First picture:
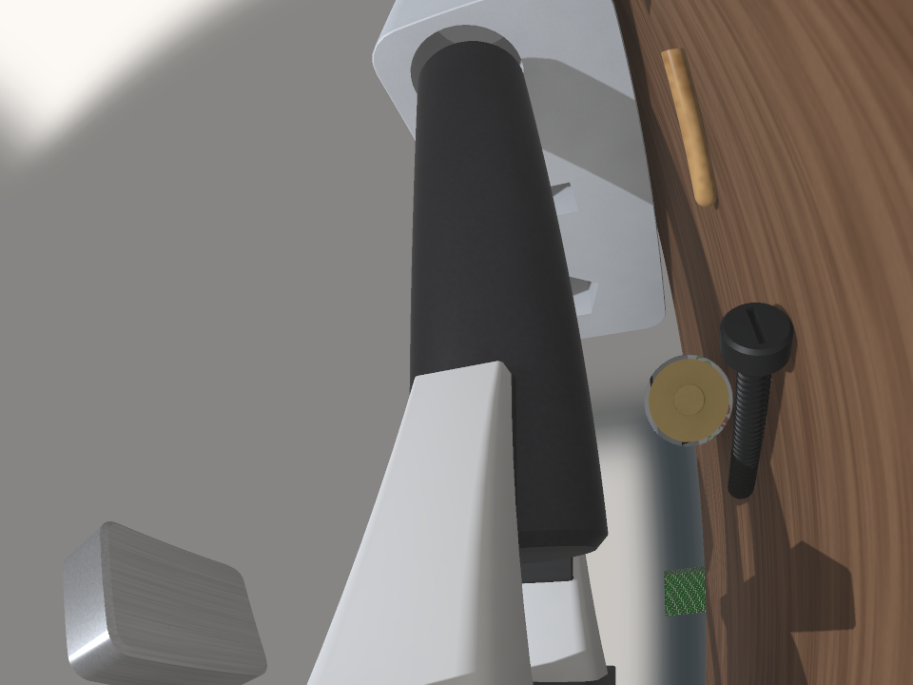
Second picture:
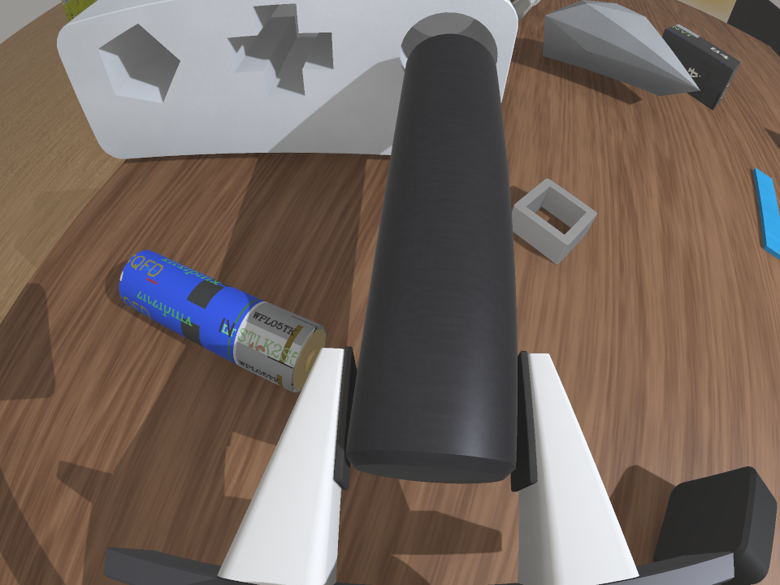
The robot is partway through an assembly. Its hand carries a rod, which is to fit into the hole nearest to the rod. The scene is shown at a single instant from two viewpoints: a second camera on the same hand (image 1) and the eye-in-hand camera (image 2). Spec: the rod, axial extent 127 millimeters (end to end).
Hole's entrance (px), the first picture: x=467, y=74
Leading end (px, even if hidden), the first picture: x=471, y=83
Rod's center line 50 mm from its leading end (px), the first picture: x=482, y=197
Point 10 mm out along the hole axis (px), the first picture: x=465, y=90
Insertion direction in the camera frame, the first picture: [0.06, -0.85, 0.53]
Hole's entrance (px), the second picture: x=449, y=56
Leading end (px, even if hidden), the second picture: x=451, y=70
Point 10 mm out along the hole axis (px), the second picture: x=450, y=68
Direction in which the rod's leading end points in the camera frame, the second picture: [0.11, -0.87, 0.49]
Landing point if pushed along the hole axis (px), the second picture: x=449, y=60
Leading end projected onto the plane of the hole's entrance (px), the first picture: x=472, y=71

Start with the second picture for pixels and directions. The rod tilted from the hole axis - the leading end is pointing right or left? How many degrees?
Right, 5 degrees

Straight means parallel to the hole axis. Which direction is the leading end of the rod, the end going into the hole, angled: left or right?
right

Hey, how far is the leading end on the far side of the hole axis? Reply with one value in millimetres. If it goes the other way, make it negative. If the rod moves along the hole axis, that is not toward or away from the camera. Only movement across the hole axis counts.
2

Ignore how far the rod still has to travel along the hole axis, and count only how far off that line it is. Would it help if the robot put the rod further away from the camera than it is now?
No
